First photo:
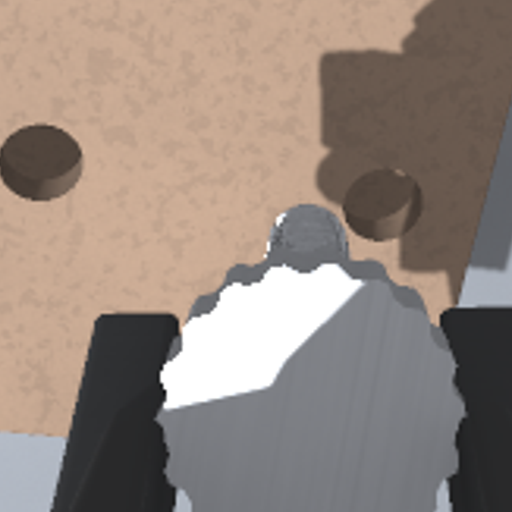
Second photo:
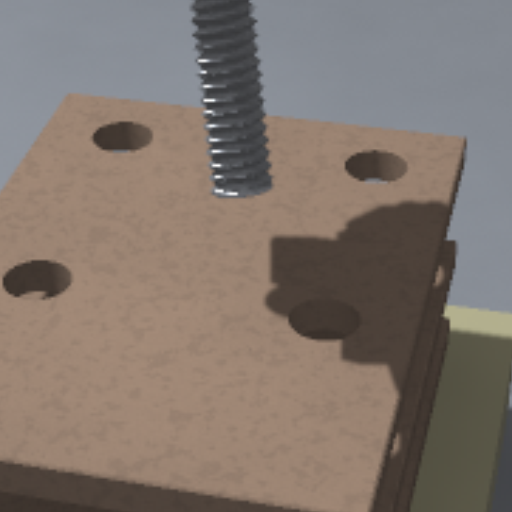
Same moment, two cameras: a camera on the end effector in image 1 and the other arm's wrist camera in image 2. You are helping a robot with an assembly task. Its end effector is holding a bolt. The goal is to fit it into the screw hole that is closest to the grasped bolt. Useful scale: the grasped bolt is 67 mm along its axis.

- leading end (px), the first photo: (307, 241)
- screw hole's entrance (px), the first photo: (383, 205)
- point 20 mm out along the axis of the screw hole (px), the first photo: (410, 280)
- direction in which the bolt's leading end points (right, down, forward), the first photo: [0.00, 0.00, 1.00]
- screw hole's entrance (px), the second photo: (324, 319)
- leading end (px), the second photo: (242, 191)
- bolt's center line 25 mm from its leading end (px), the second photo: (224, 28)
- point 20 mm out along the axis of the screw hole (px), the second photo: (328, 212)
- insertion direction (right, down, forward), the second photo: [0.01, 0.80, 0.60]
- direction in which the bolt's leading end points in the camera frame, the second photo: [0.11, 0.94, 0.31]
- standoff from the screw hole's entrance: 19.6 mm
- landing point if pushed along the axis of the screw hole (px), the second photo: (242, 294)
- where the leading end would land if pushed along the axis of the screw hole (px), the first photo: (290, 170)
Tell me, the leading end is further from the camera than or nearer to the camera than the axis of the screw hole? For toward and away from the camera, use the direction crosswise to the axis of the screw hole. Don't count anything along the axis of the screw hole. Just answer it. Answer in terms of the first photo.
nearer
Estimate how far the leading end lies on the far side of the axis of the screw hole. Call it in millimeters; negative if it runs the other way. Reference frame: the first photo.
-9.6
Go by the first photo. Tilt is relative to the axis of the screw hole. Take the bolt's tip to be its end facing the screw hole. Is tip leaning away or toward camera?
away
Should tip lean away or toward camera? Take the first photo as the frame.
toward
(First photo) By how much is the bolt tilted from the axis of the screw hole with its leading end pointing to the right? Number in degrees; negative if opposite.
1.5
